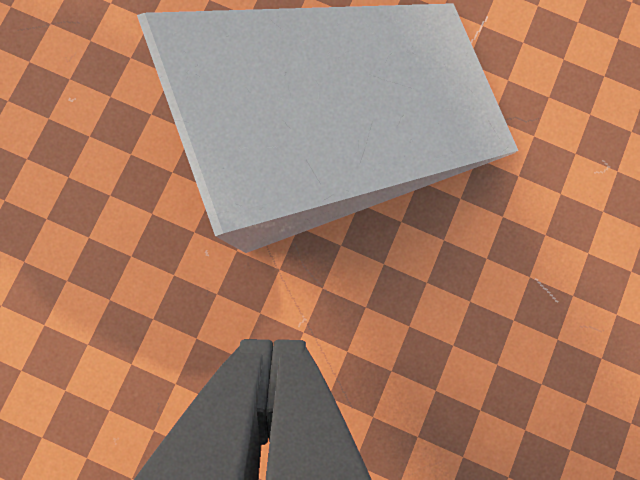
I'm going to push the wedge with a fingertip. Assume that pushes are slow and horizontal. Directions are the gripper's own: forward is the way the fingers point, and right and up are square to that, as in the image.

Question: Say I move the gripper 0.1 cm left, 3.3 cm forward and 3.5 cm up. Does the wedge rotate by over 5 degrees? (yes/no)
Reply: yes

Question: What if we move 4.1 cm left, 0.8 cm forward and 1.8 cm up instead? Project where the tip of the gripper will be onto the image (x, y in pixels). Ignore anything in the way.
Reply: [120, 290]

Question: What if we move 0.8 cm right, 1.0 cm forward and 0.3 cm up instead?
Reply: [304, 323]

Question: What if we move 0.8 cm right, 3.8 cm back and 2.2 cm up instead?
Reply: [297, 455]
